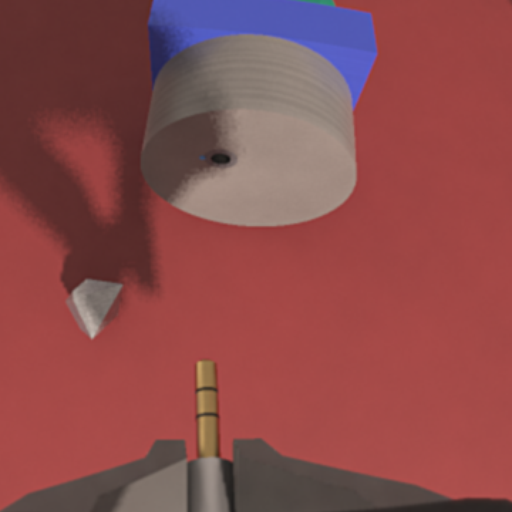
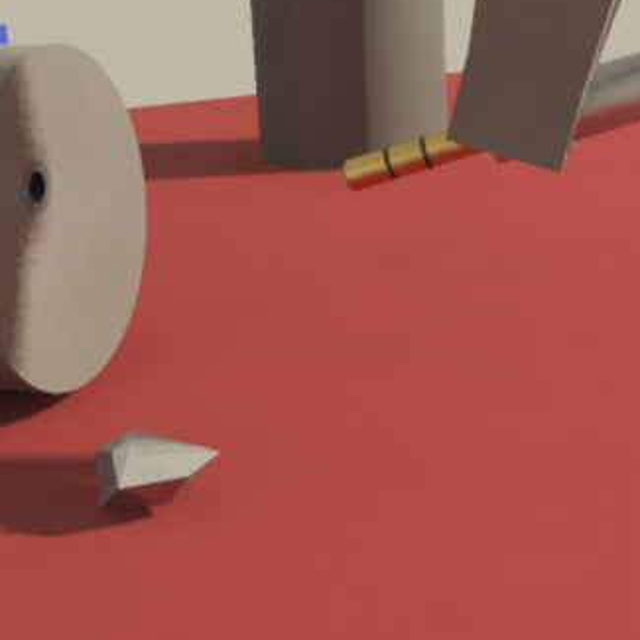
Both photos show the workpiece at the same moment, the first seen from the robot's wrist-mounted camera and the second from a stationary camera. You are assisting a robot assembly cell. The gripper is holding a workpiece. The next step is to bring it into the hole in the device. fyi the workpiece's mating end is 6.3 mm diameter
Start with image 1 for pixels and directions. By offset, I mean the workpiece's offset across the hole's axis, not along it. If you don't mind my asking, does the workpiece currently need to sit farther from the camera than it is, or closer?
farther
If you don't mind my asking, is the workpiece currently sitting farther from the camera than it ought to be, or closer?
closer
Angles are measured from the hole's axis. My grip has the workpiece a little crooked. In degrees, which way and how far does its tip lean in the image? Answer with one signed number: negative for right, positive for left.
7°
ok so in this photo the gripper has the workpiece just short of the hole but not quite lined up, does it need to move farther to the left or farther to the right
farther to the left
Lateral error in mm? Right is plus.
1.6 mm
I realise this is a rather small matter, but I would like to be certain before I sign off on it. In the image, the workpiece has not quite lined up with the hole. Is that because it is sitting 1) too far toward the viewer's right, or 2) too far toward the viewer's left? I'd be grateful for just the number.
1
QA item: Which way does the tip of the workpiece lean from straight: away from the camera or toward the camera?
The tip leans 16° away from the camera.
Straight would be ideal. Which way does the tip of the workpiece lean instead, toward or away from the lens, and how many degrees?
Away from the lens, 16°
